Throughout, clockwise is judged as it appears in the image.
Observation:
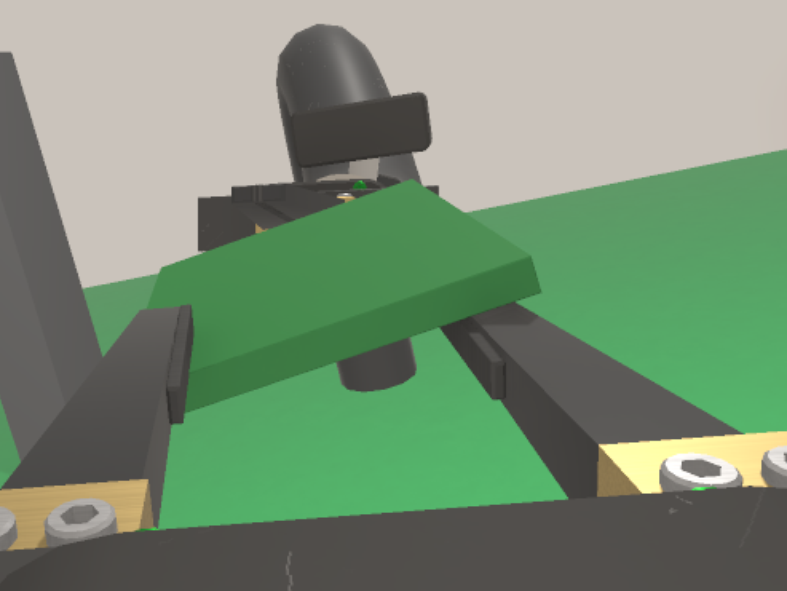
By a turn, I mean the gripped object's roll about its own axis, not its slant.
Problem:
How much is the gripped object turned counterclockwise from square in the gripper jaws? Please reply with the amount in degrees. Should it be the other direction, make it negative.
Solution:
15
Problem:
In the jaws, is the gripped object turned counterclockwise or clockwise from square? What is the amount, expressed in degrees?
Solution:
15 degrees counterclockwise
